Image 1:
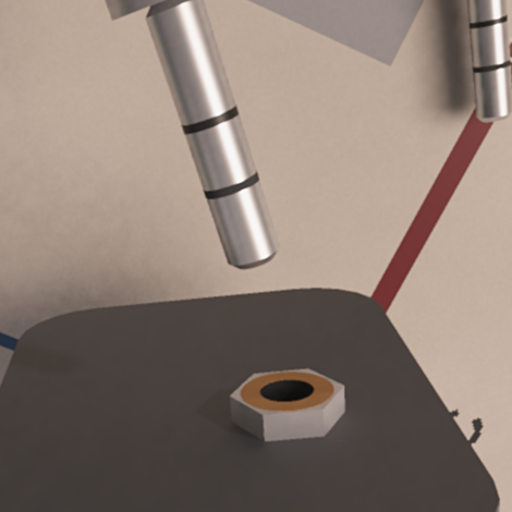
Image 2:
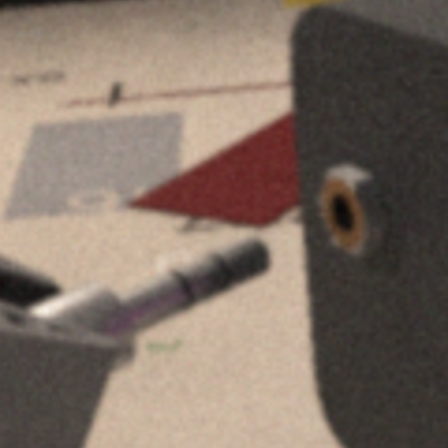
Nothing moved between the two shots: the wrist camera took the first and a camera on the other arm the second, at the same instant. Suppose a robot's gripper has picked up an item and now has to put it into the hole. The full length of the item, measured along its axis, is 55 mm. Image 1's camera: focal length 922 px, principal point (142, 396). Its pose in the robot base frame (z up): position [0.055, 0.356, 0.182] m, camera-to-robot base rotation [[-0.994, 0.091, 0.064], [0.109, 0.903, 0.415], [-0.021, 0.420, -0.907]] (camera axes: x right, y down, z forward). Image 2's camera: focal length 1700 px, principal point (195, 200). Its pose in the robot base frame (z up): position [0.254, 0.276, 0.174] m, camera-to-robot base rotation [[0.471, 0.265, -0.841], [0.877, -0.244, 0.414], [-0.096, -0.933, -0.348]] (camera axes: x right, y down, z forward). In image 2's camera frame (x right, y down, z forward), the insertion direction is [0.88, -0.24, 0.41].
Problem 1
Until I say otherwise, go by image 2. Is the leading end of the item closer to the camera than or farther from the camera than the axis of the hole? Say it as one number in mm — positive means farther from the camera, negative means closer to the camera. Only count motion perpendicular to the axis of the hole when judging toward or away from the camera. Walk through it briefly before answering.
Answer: Image 2: tip at (260, 252), hole at (342, 213)
Image 1: tip at (256, 261), hole at (286, 390)
Let g be the gap along the axis, d the offset away from image 2's camera, and s the offset downward in image 2
s ≈ 2.1 mm
In image 2 it looks 13.3 mm out along the axis: 0.87 g + 0.49 d = 13.3
In image 1 it looks -2.8 mm across the axis (right is positive): 0.86 d - 0.51 s = -2.8
Solving: g = 16.4 mm, d = -2.0 mm
=> -2.0
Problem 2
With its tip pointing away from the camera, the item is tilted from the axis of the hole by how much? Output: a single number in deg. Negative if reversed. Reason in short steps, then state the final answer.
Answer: If it were straight, the item would be seen about 64° from end-on
It's seen about 52° from end-on
Its tail end leans 64 - 52 = 12° closer to the camera, so its tip points farther from the camera
=> 12
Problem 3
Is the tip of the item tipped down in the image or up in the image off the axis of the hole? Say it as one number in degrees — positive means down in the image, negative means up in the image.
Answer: -7
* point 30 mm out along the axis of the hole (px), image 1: (274, 141)
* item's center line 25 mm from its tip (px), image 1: (186, 45)
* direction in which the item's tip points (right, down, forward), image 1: [0.34, 0.86, 0.37]
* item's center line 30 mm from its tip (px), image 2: (106, 325)
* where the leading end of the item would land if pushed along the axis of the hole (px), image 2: (352, 224)
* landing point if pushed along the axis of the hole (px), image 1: (263, 389)
